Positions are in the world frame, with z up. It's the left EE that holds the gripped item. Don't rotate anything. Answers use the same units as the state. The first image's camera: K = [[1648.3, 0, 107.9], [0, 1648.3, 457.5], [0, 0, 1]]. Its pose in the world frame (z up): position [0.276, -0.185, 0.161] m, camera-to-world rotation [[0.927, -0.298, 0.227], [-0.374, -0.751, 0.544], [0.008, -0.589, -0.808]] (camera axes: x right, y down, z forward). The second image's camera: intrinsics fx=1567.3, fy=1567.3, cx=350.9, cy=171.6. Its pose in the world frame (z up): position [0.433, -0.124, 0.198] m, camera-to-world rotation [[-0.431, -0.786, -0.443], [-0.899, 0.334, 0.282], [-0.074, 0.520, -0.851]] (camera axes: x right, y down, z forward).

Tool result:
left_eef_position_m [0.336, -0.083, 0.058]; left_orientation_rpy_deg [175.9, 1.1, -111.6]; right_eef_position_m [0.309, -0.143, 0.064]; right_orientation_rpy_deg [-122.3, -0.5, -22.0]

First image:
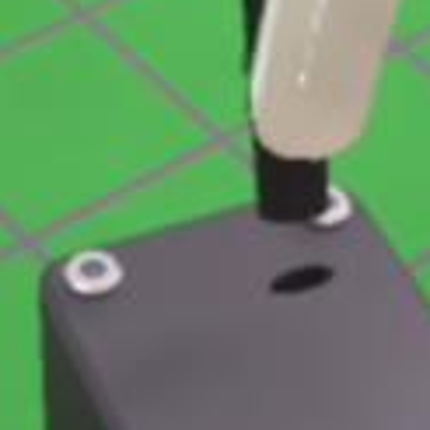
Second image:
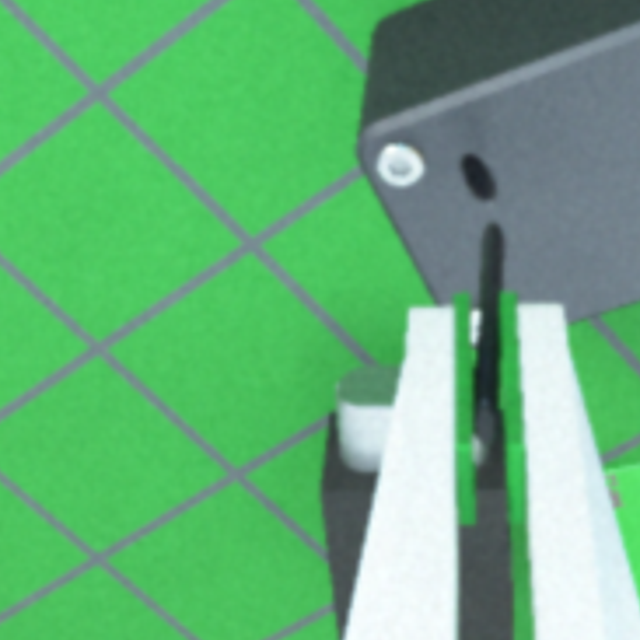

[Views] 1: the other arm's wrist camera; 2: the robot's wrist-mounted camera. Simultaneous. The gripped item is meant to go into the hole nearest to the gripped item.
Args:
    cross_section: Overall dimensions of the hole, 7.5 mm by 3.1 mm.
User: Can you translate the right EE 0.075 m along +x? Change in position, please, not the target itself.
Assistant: [0.075, 0.000, 0.000]
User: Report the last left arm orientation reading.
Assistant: [175.9, 1.1, -111.6]
